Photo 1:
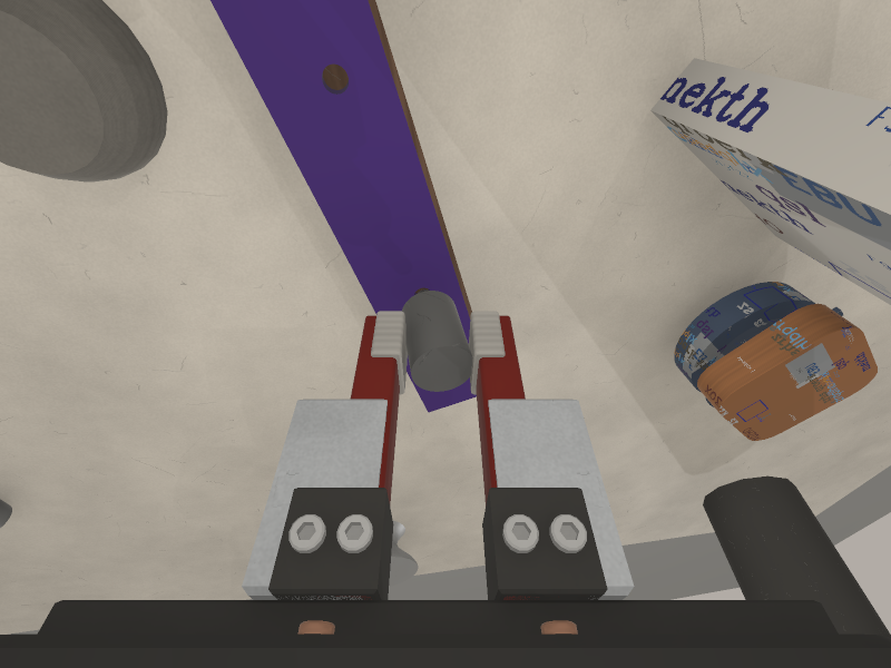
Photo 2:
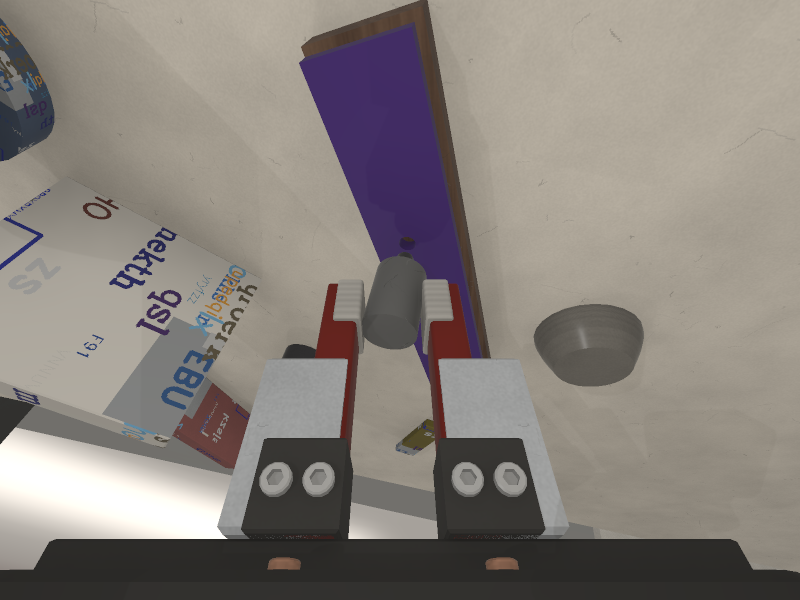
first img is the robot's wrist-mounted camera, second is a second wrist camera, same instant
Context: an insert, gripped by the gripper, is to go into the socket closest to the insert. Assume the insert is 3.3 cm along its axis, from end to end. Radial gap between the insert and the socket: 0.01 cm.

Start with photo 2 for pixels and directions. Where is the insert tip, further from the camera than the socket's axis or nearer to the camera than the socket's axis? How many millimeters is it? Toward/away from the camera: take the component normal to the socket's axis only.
2.7 mm further
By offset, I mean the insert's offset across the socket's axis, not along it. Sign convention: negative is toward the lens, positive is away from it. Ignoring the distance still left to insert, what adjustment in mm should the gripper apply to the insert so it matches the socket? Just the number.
-2.7
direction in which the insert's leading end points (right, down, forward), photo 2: [0.17, -0.73, 0.66]
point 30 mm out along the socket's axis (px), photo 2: (392, 307)
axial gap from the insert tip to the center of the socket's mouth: 4.5 mm
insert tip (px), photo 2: (405, 257)
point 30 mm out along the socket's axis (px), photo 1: (438, 357)
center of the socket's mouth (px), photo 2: (407, 243)
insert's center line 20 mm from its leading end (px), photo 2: (395, 300)
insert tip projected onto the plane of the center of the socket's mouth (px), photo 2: (407, 249)
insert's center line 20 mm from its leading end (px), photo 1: (434, 337)
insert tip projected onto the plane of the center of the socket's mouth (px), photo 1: (422, 288)
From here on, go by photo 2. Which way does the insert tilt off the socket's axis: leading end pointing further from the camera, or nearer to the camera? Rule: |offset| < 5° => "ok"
ok
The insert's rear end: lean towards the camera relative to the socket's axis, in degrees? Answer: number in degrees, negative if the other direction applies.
0
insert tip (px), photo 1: (424, 296)
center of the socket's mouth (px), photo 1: (422, 295)
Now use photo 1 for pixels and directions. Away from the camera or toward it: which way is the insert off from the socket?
toward
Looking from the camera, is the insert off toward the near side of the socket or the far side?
Near side
